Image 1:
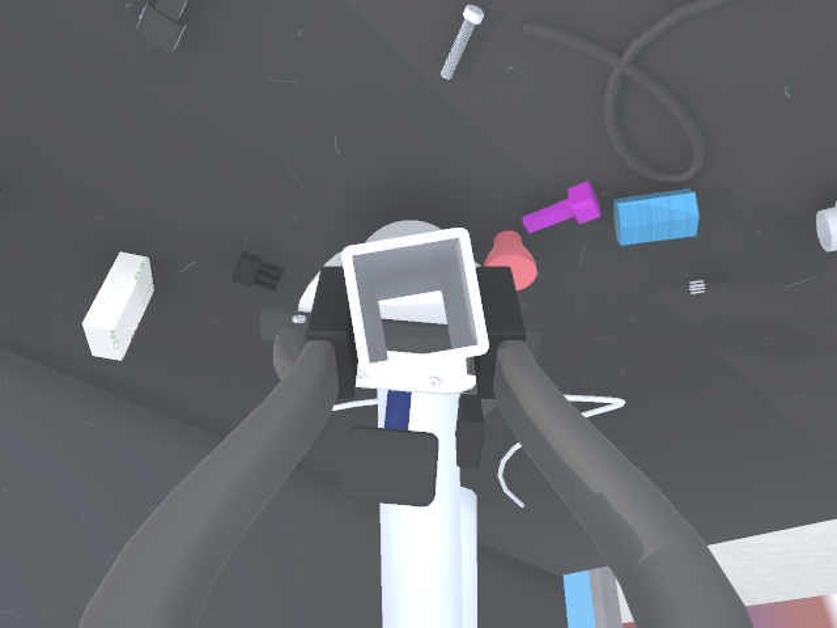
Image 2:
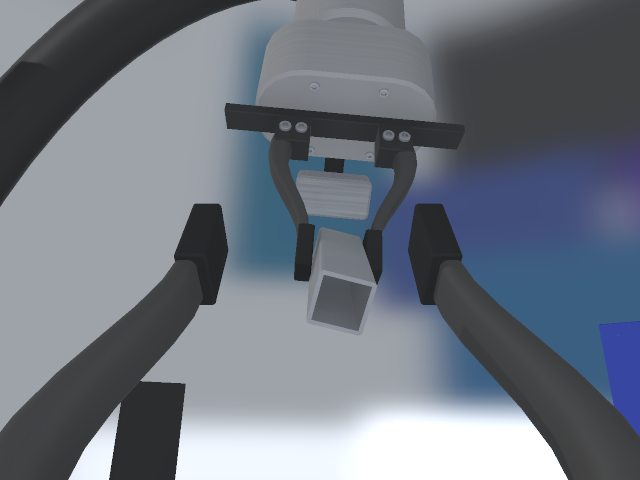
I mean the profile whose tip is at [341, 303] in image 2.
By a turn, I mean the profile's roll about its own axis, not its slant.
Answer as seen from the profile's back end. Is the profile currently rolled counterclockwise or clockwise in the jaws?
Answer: Counterclockwise
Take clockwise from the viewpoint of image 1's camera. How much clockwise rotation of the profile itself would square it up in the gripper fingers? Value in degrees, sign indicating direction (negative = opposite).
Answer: +10
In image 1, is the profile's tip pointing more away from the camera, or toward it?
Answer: Away
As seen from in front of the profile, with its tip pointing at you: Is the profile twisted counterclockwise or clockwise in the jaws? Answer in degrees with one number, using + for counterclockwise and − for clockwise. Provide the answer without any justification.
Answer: -10
